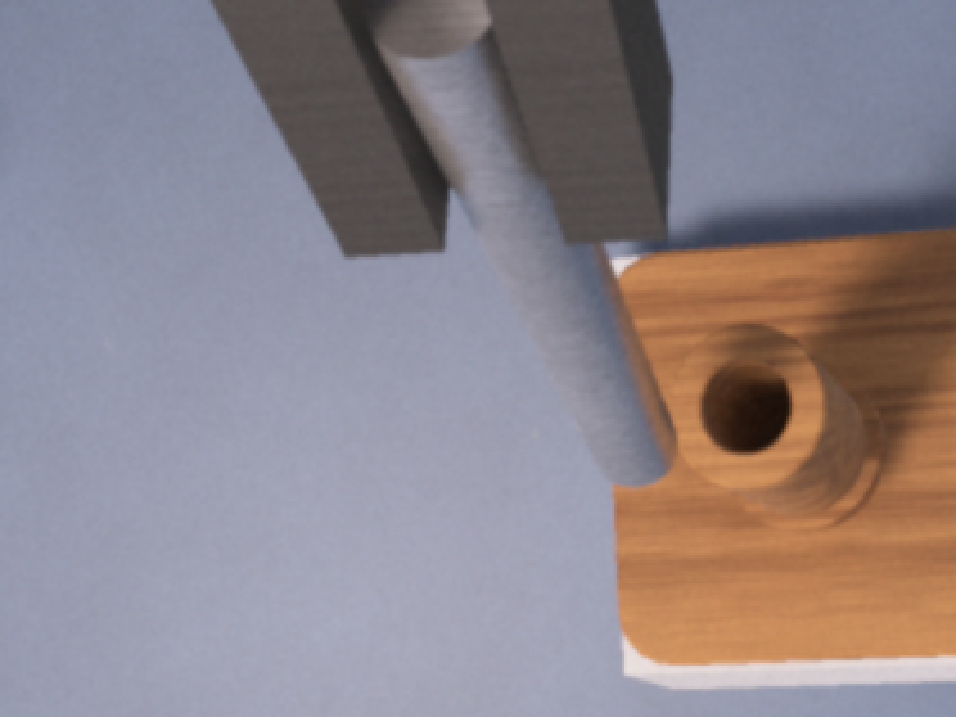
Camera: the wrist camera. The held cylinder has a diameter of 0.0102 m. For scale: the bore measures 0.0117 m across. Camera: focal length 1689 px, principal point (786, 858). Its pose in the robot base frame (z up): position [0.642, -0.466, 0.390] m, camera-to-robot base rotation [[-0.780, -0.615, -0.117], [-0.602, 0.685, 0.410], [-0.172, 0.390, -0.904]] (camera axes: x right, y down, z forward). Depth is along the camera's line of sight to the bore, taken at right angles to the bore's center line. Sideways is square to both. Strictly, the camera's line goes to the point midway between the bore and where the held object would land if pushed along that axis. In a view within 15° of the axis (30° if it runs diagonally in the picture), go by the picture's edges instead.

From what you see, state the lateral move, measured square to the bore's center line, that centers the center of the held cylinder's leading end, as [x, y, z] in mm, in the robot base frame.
[-2.6, -11.2, -2.0]
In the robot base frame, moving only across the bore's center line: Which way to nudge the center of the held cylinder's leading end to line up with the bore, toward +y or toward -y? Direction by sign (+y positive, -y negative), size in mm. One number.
-11.2
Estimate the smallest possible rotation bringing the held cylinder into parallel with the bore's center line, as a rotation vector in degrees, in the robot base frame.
[-15, -7, 2]
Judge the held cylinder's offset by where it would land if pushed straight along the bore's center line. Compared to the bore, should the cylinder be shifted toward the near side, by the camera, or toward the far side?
Toward the near side, 4.3 mm.
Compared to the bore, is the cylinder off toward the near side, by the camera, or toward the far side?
Toward the far side, 4.3 mm.
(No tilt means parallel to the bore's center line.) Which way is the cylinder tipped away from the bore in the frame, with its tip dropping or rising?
dropping
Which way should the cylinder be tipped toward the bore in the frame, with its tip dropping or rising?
rising
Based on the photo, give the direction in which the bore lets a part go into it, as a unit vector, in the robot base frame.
[-0.20, 0.22, -0.96]
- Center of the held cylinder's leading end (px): (635, 446)
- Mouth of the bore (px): (746, 406)
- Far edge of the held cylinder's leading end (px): (600, 425)
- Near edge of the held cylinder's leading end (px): (671, 467)
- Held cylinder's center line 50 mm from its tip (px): (530, 214)
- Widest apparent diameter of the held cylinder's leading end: 87 px
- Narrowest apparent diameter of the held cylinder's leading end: 81 px
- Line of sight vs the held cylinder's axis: 26 deg
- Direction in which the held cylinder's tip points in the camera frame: [0.10, 0.17, 0.98]
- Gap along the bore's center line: 17.8 mm
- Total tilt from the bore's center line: 16 deg
